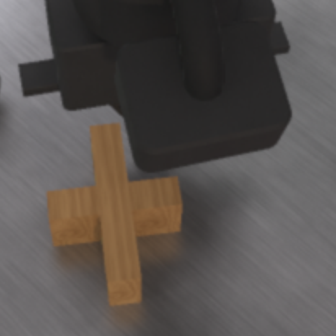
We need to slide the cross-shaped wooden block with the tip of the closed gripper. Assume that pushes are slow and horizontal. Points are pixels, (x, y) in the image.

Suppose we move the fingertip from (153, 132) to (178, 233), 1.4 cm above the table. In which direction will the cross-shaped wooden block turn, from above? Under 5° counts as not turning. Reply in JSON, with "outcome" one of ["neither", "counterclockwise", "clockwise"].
{"outcome": "clockwise"}
